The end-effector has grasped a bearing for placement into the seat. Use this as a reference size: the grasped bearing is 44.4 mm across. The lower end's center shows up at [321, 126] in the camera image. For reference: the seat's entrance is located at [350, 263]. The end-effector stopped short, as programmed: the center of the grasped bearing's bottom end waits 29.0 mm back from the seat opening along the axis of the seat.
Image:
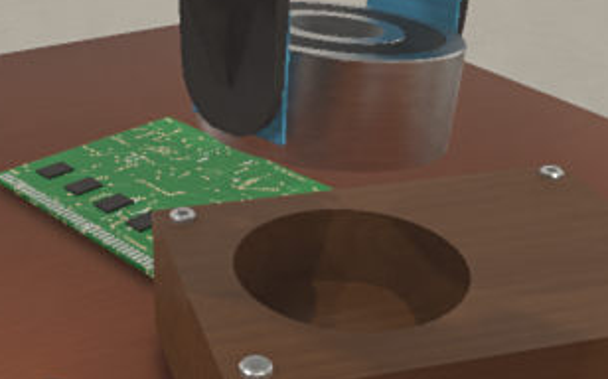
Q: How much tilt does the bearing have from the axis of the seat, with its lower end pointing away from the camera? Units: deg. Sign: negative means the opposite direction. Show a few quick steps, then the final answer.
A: If it were straight, the bearing would be seen about 67° from end-on
It's seen about 72° from end-on
Its top leans 72 - 67 = 5° further from the camera, so its lower end points nearer to the camera
=> -5
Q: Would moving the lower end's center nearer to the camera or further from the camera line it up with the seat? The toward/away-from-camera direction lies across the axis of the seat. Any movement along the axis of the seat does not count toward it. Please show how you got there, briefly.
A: Lower end at [321, 126], seat at [350, 263]
Gap along the axis ≈ 29.0 mm
Pushed straight in, it lands at [312, 266]
Its miss has a component of 5.7 px nearer to the camera
Scale that way ≈ 2.69 px/mm
Offset = 5.7 / 2.69 = 2.1 mm
=> Further
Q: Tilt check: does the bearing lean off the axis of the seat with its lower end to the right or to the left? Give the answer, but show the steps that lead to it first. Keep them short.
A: Lower end at [321, 126]
10 mm back along its center line: [328, 71]
If it were straight, that would be at [324, 72]
The difference has a component of 3.9 px to the right
At about 5.81 px/mm, that's 3.9 / 5.81 = 0.7 mm
Its top leans asin(0.7 / 10) = 4° that way, so its lower end points to the left
=> Left
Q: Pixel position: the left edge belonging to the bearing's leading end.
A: [198, 110]
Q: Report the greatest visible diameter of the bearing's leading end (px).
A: 251 px
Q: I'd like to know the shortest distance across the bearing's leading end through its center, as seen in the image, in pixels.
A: 77 px
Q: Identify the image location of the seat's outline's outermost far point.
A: [352, 209]
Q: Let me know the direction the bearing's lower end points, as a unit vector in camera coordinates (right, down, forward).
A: [-0.09, 0.92, 0.39]
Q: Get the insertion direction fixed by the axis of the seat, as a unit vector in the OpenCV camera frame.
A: [-0.01, 0.89, 0.46]
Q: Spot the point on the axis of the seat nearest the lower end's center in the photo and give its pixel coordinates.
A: [362, 124]
